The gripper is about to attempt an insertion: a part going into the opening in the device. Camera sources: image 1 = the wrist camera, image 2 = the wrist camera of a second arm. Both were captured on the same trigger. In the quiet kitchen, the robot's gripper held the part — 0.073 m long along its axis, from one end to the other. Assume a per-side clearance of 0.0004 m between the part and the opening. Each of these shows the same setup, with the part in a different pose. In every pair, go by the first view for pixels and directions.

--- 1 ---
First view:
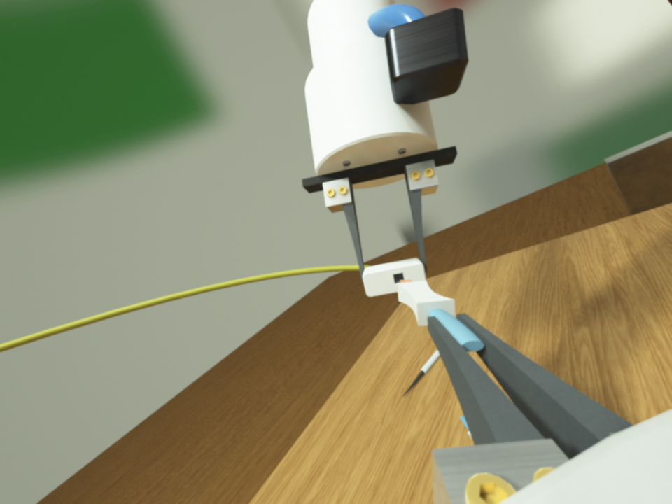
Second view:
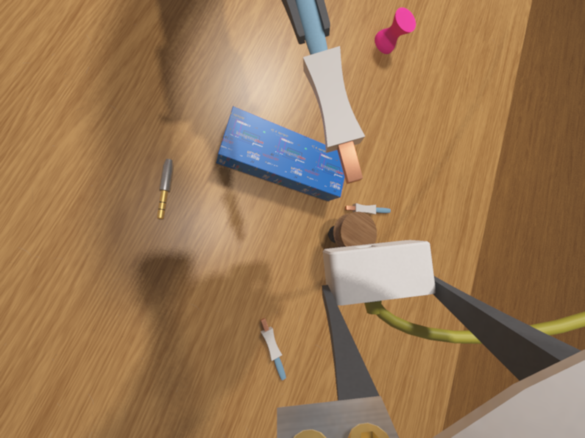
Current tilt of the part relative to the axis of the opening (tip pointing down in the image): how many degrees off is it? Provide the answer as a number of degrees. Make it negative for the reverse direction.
2
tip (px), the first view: [405, 284]

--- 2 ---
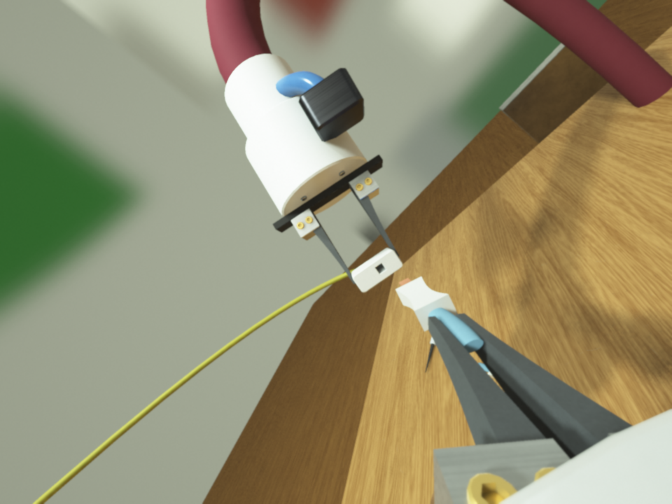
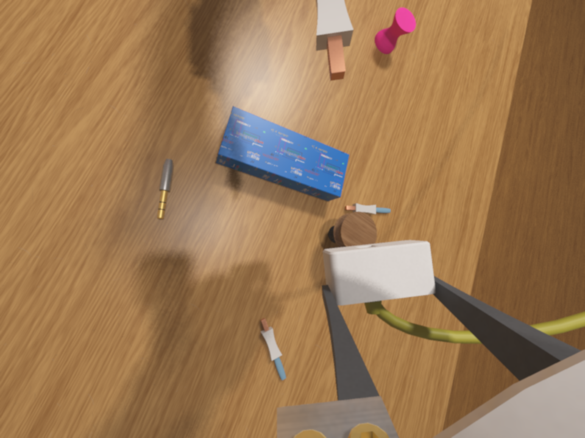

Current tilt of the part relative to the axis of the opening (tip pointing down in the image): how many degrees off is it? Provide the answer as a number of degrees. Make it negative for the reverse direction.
0
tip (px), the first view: [405, 284]

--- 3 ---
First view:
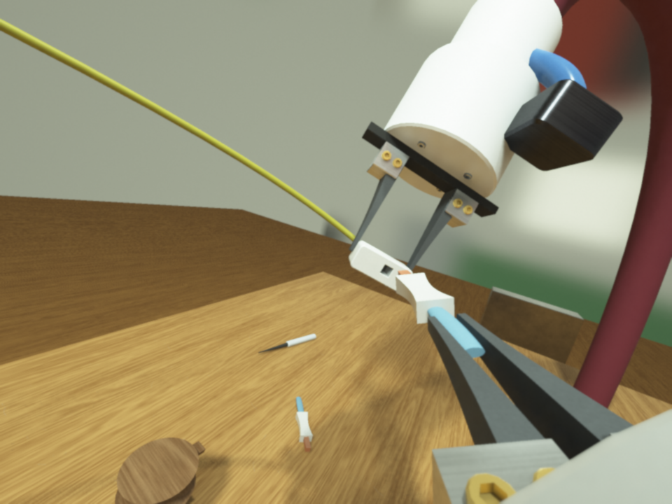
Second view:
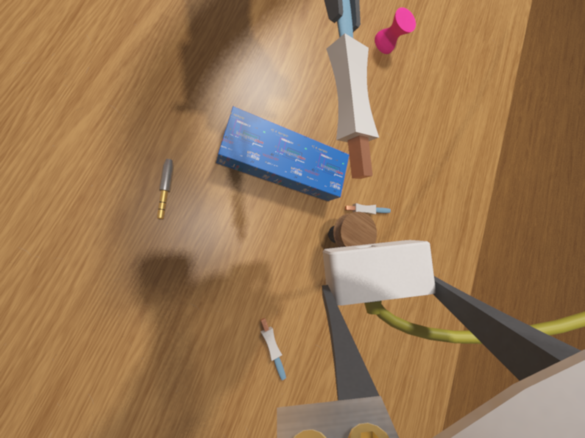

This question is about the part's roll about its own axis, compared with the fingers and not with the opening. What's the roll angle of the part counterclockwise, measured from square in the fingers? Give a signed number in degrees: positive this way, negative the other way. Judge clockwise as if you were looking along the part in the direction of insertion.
0

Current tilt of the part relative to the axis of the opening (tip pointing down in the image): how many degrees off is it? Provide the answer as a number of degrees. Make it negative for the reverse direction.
0
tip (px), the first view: [402, 274]

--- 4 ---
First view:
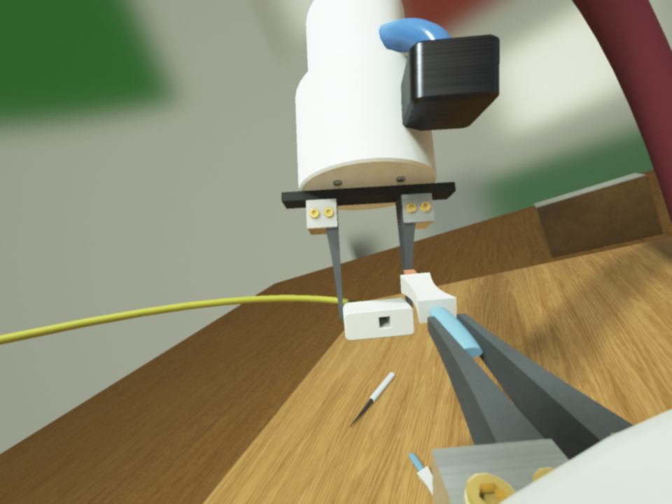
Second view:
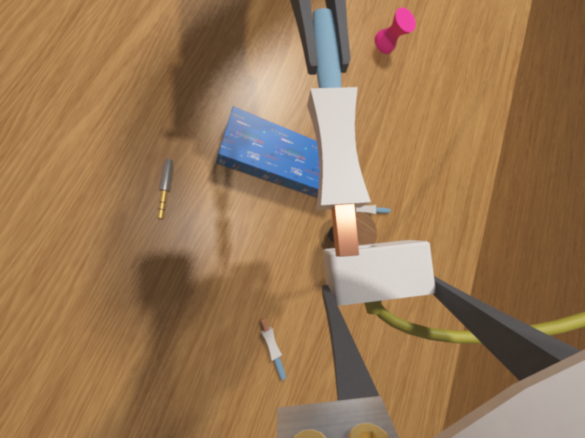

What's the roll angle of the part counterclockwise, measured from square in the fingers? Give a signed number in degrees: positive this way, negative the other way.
0

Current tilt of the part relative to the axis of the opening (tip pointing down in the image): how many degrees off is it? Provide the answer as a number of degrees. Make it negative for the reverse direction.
-5
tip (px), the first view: [408, 274]
